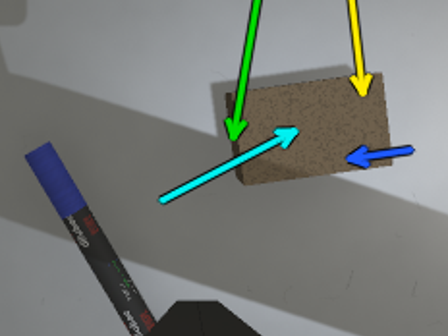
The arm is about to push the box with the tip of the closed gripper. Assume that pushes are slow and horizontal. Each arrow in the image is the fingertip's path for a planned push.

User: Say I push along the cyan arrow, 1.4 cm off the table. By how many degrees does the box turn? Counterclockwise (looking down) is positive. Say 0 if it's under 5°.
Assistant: 0
